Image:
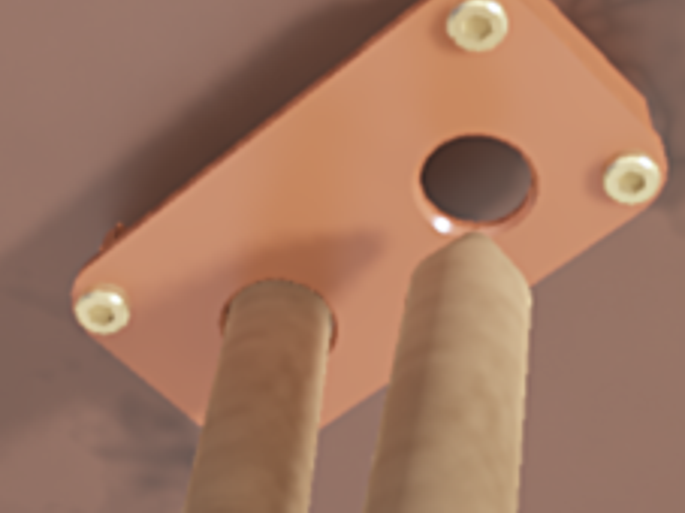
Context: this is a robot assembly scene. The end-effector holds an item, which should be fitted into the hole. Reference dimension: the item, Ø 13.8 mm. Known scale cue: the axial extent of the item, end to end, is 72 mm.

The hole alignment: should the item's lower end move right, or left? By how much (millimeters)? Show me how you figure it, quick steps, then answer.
Leading end at (475, 247), hole at (475, 186)
Gap along the axis ≈ 10.1 mm
Pushed straight in, it lands at (473, 192)
Its miss has a component of 1.5 px left
Scale that way ≈ 8.0 px/mm
Offset = 1.5 / 8.0 = 0.2 mm
=> Right, 0.2 mm
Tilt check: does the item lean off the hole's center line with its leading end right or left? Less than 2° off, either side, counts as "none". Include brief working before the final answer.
Leading end at (475, 247)
30 mm back along its center line: (447, 457)
If it were straight, that would be at (480, 462)
The difference has a component of 33.6 px left
At about 10.57 px/mm, that's 33.6 / 10.57 = 3.2 mm
Its rear end leans asin(3.2 / 30) = 6° that way, so its leading end points right
=> Right
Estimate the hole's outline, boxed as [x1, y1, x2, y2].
[418, 138, 532, 232]
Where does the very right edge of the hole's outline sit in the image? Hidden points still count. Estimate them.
(532, 185)
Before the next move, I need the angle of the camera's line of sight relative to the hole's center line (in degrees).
37°
